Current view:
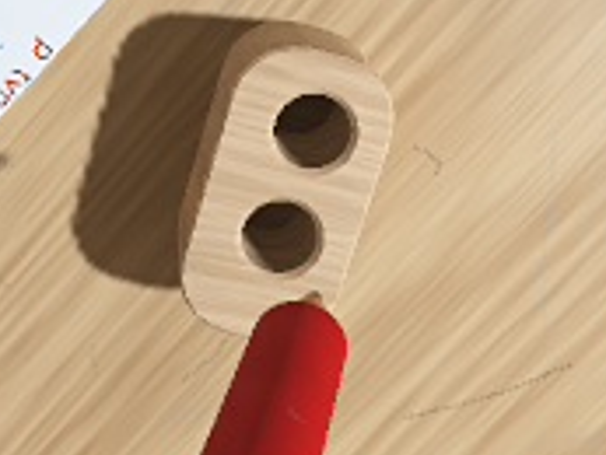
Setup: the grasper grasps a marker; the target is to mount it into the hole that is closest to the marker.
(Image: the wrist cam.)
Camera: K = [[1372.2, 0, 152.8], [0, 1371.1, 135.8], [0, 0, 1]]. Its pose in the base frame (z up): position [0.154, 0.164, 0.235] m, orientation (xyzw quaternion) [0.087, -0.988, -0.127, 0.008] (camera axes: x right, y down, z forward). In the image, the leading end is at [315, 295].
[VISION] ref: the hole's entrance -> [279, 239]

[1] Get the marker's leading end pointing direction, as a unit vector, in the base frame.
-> [-0.22, -0.04, -0.97]
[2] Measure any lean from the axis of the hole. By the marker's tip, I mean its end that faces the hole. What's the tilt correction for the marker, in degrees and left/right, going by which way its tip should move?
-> 12° left
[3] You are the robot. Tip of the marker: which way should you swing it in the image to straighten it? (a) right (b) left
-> b
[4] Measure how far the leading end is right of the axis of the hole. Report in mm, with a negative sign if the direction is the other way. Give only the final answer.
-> 3.1
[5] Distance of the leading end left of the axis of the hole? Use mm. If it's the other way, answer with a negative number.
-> -3.1
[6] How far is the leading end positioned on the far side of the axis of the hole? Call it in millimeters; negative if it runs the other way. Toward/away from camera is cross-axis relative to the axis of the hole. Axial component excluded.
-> -3.8
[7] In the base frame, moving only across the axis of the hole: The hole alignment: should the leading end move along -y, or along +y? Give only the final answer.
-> +y
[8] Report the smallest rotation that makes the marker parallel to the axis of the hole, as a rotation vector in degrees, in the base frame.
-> [2, -13, 0]
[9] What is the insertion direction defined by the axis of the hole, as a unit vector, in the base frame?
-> [0.00, 0.00, -1.00]
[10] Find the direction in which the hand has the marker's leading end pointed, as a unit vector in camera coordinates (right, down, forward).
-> [0.23, -0.25, 0.94]
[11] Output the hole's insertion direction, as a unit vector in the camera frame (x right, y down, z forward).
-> [0.01, -0.25, 0.97]
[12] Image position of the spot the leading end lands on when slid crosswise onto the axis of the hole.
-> [301, 323]
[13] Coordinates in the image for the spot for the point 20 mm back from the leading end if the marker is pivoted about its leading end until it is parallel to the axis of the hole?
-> [331, 349]
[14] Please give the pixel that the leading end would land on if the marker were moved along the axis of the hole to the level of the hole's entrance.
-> [291, 214]
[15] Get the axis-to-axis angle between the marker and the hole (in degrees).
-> 13
